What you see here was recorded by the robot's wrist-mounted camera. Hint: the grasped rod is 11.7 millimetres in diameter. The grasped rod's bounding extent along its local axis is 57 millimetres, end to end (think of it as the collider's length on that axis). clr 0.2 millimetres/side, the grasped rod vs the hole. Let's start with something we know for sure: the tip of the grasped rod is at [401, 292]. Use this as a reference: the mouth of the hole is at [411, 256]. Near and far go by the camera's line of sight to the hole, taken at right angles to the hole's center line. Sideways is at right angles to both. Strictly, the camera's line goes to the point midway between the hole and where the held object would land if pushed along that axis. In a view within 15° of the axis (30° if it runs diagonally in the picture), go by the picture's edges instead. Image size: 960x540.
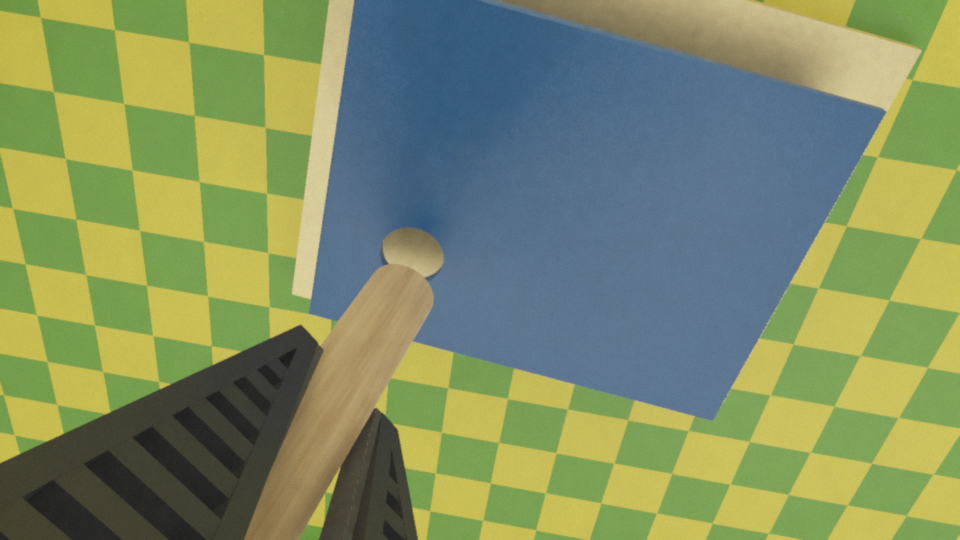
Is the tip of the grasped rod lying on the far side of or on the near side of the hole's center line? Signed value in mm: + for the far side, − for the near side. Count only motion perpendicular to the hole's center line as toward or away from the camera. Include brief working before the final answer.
Tip at [401, 292], hole at [411, 256]
Gap along the axis ≈ 11.6 mm
Pushed straight in, it lands at [414, 260]
Its miss has a component of 2.4 px to the far side
Scale that way ≈ 4.55 px/mm
Offset = 2.4 / 4.55 = 0.5 mm
So: 0.5
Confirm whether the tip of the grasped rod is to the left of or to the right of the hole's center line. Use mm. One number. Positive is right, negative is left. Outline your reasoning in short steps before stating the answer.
Tip at [401, 292], hole at [411, 256]
Gap along the axis ≈ 11.6 mm
Pushed straight in, it lands at [414, 260]
Its miss has a component of 3.7 px right
Scale that way ≈ 5.36 px/mm
Offset = 3.7 / 5.36 = 0.7 mm
So: 0.7
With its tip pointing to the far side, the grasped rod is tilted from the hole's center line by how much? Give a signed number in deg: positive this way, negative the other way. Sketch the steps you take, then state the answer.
Tip at [401, 292]
30 mm back along its center line: [324, 410]
If it were straight, that would be at [357, 407]
The difference has a component of 16.1 px to the far side
At about 5.3 px/mm, that's 16.1 / 5.3 = 3.0 mm
Its tail end leans asin(3.0 / 30) = 6° that way, so its tip points to the near side
So: -6
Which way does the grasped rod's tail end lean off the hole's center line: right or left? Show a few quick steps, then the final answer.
Tip at [401, 292]
30 mm back along its center line: [324, 410]
If it were straight, that would be at [357, 407]
The difference has a component of 29.9 px left
At about 7.25 px/mm, that's 29.9 / 7.25 = 4.1 mm
Its tail end leans asin(4.1 / 30) = 8° that way, so its tip points right
So: Left
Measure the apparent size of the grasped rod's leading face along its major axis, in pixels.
67 px
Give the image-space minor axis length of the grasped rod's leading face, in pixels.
51 px
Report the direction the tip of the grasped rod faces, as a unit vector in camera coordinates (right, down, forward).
[0.27, -0.52, 0.81]
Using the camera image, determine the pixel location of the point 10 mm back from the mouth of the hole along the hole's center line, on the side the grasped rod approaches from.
[400, 284]
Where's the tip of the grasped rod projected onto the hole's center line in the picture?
[398, 288]
